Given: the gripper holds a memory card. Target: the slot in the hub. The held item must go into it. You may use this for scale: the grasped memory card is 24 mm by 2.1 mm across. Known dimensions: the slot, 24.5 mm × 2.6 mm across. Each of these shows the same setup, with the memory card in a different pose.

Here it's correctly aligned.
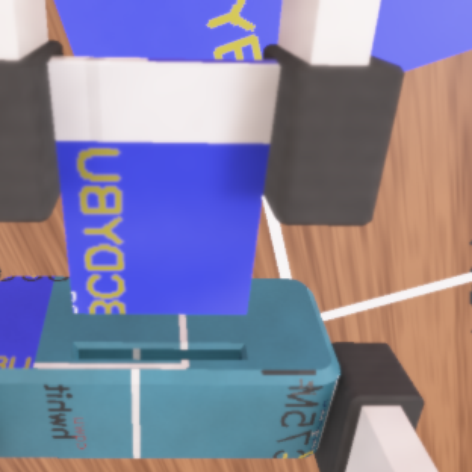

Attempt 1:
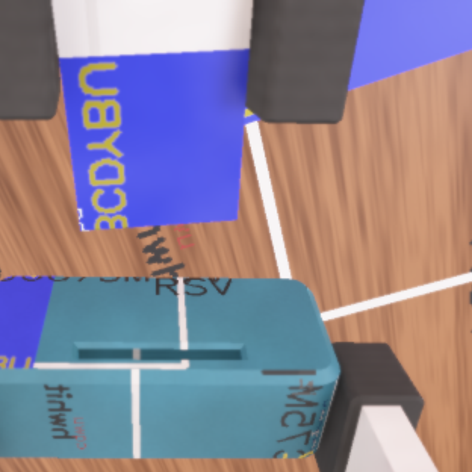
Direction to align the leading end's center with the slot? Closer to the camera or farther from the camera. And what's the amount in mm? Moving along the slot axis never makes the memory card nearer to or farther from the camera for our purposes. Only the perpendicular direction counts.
Closer, 15.3 mm
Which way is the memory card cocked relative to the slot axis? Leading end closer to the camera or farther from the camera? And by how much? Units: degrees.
0°
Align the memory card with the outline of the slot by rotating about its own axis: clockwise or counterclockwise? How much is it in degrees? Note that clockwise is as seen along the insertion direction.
Clockwise, 6°
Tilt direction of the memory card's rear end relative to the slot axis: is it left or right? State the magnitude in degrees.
Left, 2°

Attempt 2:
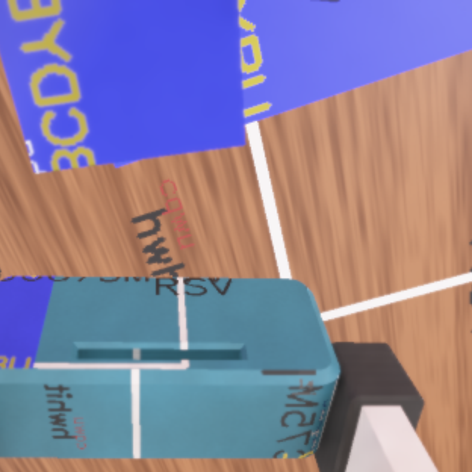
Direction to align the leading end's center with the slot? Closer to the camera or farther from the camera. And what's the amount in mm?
Farther, 1.2 mm
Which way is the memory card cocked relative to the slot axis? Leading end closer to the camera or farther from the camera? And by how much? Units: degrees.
Closer, 1°
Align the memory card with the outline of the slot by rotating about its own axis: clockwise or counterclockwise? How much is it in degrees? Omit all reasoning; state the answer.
Counterclockwise, 2°
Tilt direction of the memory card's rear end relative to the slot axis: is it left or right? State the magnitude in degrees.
Left, 9°

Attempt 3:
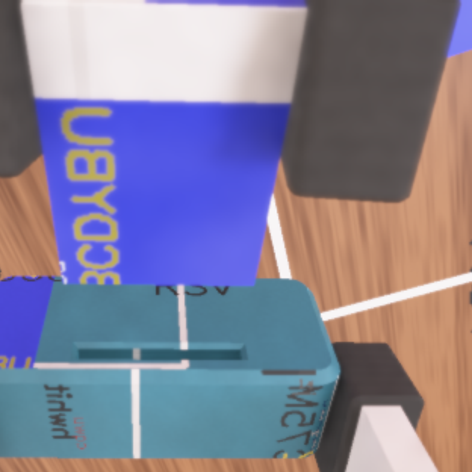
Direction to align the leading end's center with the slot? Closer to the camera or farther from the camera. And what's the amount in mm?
Farther, 3.8 mm
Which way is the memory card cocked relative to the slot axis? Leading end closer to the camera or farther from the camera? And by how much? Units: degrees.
Farther, 11°
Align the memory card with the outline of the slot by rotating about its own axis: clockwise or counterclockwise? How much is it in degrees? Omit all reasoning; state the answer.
0°
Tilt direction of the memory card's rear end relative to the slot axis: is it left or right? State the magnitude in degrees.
0°
